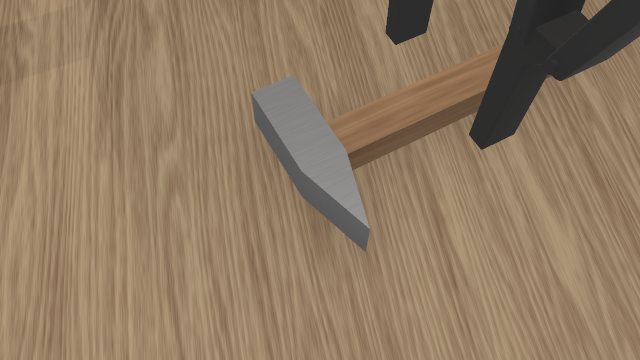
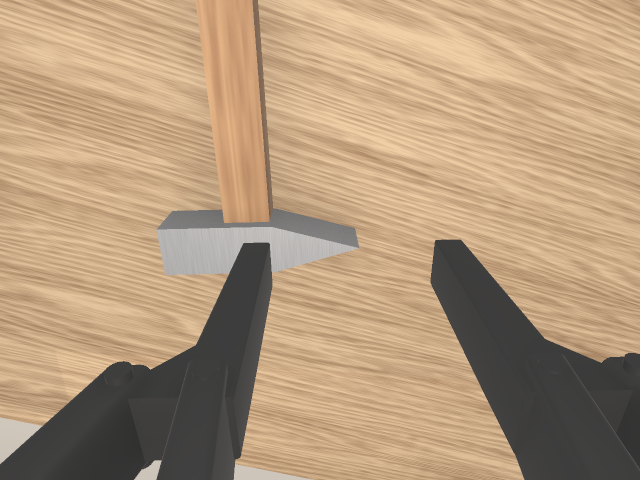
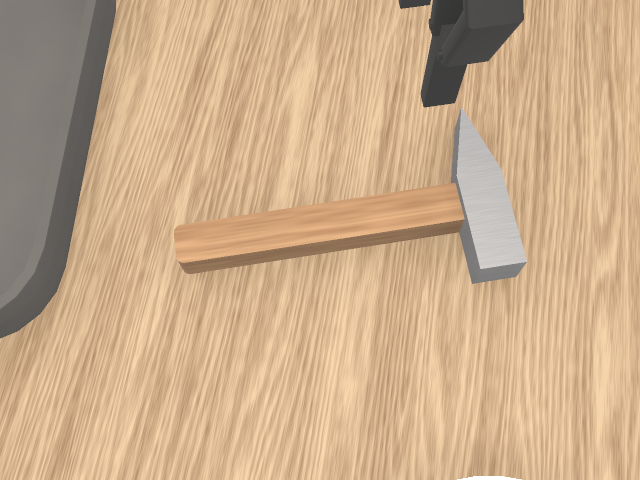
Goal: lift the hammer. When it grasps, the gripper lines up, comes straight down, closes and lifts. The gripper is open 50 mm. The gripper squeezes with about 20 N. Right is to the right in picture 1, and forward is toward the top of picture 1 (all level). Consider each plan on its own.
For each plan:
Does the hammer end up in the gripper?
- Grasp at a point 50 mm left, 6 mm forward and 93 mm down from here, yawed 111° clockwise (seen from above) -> Yes
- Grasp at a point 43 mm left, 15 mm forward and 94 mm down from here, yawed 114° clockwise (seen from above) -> Yes
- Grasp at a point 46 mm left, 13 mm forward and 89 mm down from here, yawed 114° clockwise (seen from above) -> Yes
